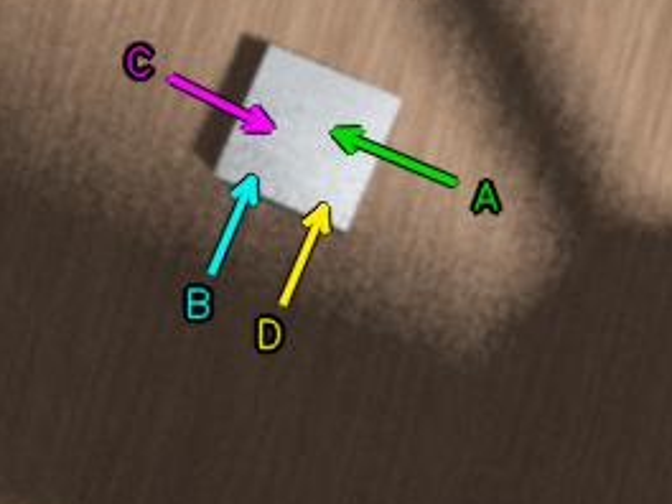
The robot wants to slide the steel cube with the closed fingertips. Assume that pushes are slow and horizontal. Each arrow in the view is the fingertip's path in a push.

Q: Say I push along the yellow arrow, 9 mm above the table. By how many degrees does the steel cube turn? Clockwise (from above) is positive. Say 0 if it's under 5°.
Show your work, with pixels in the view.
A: The push goes from [283, 302] to [323, 207].
In the view, it goes mostly up.
The center of mass is at [308, 146].
The push's line passes right of the center of mass.
Pushing up, right of the center of mass, turns it counterclockwise.
Answer: -19
